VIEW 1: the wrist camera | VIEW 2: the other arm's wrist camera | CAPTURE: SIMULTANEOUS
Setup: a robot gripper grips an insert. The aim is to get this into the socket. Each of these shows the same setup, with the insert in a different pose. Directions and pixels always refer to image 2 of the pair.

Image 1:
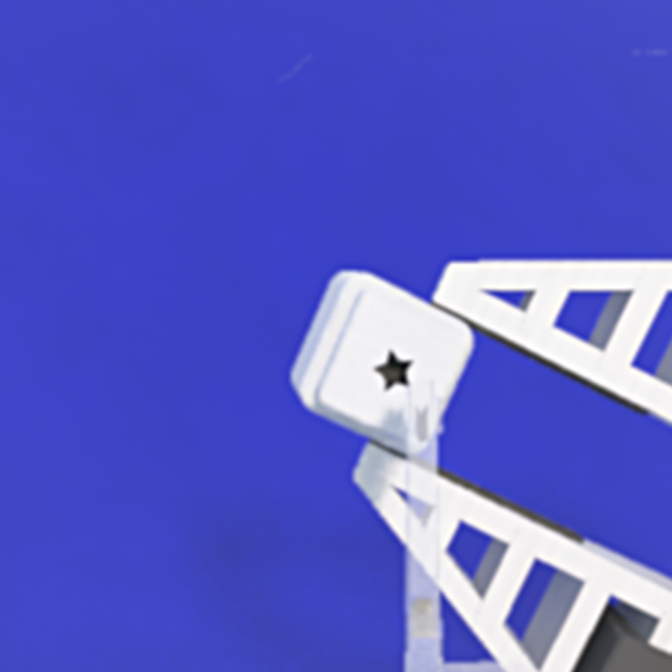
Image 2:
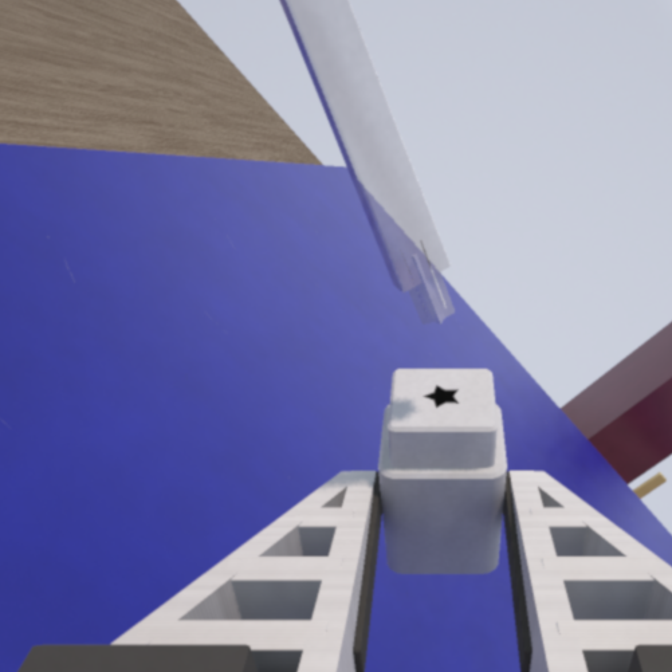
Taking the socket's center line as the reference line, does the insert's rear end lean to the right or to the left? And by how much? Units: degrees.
19° left

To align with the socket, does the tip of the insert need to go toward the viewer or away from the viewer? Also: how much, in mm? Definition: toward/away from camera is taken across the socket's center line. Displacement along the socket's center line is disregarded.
1.6 mm away

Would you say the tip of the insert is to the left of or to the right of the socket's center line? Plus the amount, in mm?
0.5 mm left
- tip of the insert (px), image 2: (438, 316)
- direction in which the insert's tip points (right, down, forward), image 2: [0.32, 0.69, 0.64]

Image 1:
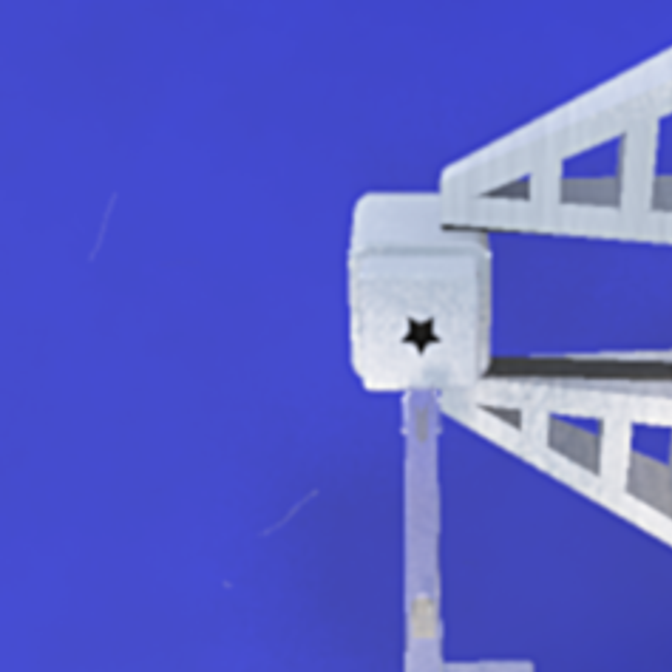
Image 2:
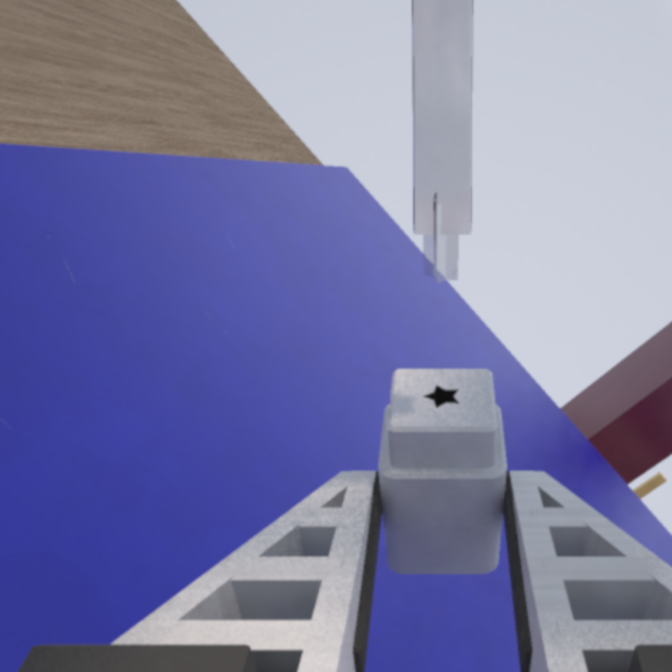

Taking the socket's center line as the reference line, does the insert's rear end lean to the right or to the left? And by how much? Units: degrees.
0°

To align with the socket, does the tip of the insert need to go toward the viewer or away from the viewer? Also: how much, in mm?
0.0 mm

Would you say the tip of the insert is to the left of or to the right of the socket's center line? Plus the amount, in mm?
0.0 mm
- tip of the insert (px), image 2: (442, 275)
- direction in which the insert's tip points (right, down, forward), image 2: [0.00, 0.74, 0.67]

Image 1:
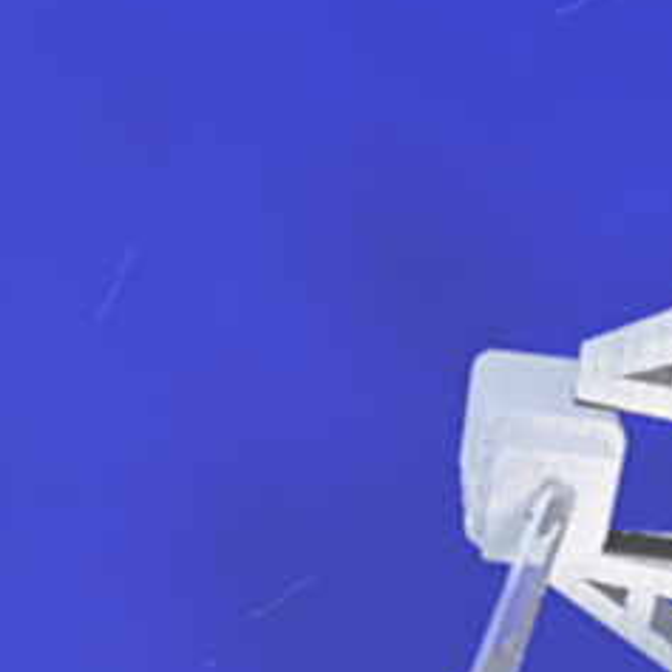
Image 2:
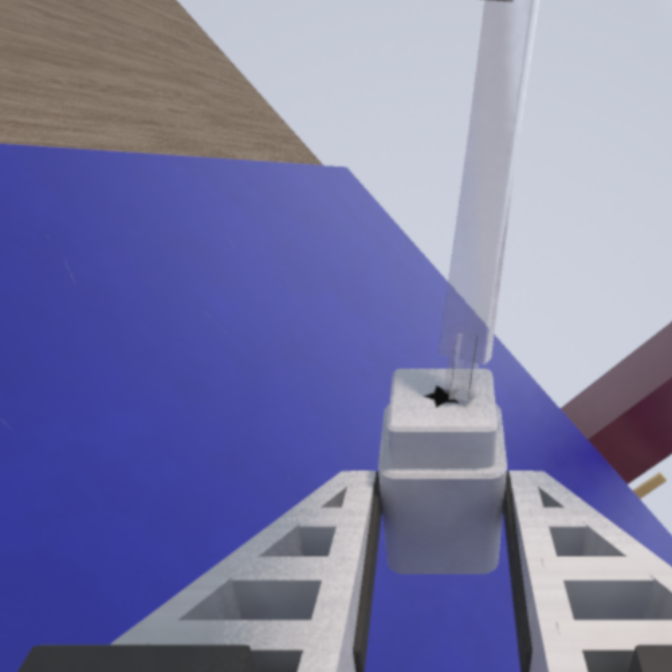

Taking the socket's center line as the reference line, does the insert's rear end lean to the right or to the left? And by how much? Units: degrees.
6° right

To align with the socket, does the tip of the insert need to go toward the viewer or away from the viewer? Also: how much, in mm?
0.6 mm away

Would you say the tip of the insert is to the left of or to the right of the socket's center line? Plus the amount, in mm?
2.0 mm right
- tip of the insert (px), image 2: (459, 395)
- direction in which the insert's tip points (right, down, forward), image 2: [-0.11, 0.86, 0.49]

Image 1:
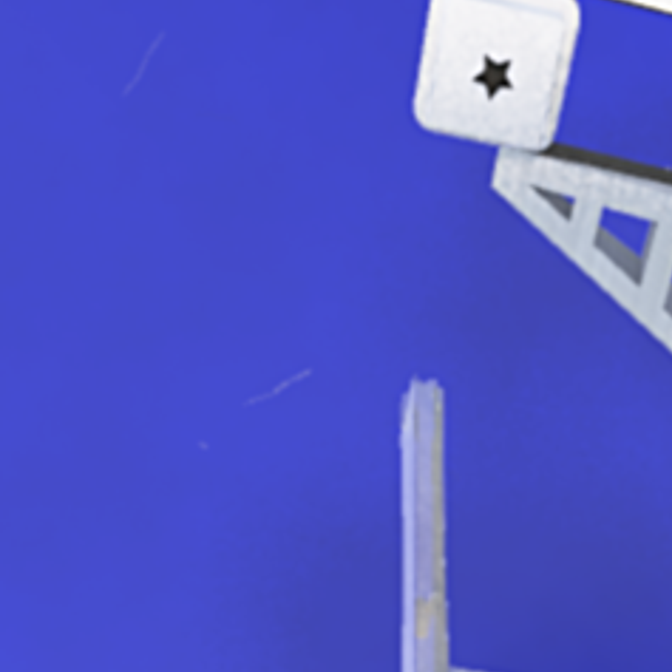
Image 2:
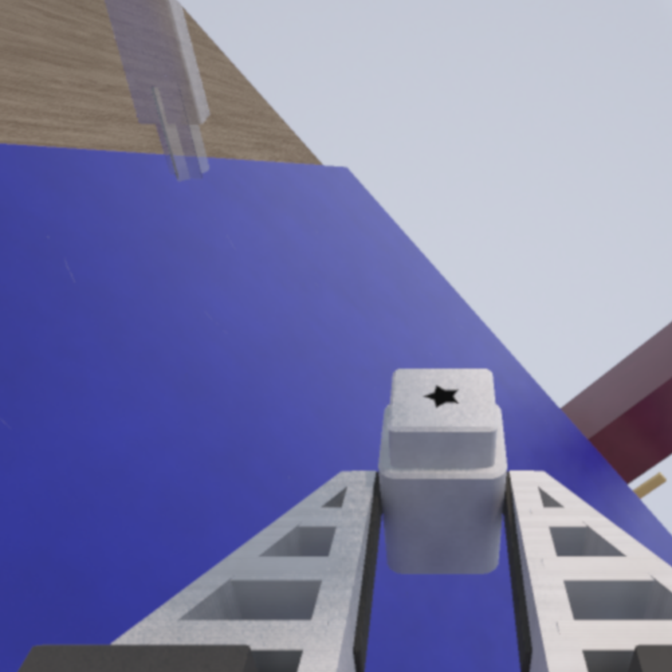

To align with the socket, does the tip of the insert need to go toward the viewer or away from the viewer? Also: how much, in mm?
6.2 mm toward

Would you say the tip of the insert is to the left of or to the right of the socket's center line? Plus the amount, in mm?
24.0 mm left
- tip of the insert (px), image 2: (190, 174)
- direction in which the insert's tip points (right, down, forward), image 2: [0.00, 0.70, 0.72]

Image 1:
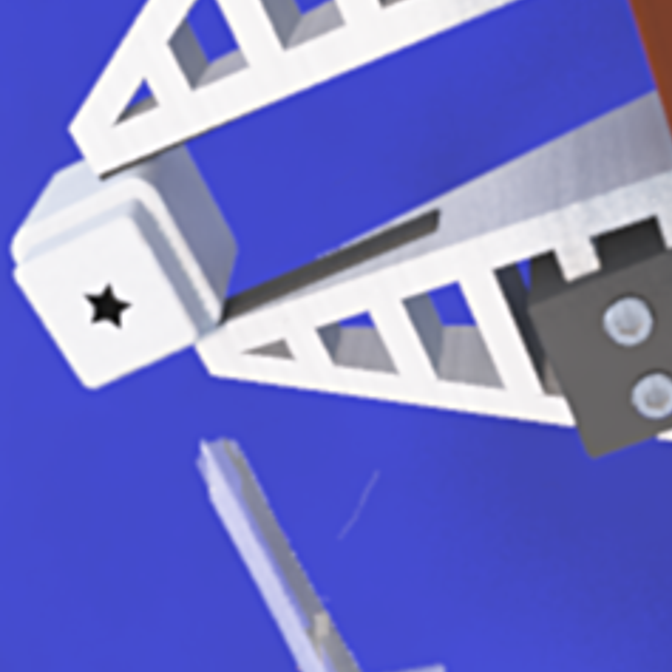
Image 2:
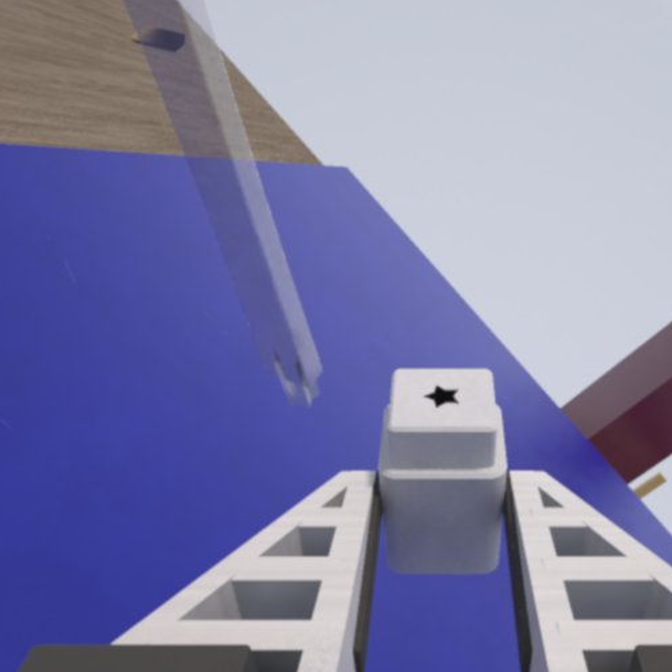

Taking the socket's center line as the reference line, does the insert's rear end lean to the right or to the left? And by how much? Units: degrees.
3° left

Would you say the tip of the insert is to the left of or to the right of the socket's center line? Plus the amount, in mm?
16.7 mm left
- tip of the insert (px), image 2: (303, 397)
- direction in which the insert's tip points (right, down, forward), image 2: [0.02, 0.50, 0.86]

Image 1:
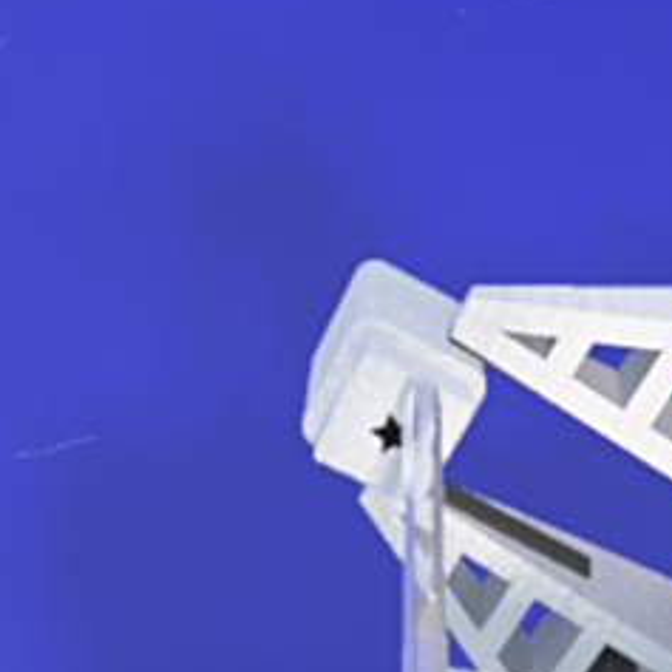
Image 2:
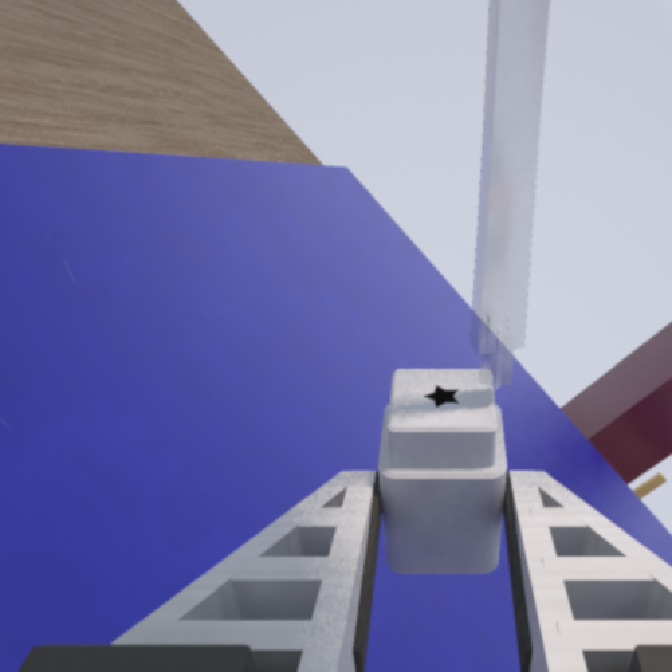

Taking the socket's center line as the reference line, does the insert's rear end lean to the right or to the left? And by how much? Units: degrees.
0°

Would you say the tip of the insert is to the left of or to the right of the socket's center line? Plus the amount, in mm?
6.3 mm right
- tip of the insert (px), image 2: (494, 381)
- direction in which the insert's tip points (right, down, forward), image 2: [0.00, 0.74, 0.67]
